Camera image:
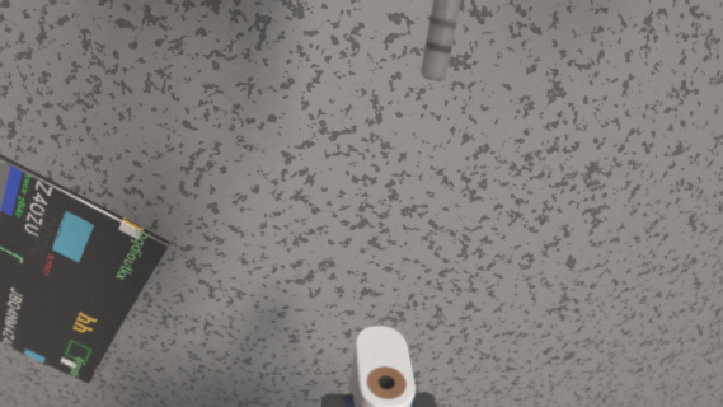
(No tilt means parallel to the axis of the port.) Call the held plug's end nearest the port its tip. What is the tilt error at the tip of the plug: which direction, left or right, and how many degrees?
Left, 3°

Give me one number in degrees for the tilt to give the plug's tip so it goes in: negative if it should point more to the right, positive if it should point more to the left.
-3°

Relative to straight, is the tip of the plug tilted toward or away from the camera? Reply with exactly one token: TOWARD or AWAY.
TOWARD

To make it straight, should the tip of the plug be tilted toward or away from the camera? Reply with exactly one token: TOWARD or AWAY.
AWAY

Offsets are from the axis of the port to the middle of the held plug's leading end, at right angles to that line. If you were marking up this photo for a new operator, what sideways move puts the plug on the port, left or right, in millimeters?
Right, 2.1 mm

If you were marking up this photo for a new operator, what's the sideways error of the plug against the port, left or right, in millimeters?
Left, 2.1 mm

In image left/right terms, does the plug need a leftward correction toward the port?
No

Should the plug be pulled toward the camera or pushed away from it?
pulled
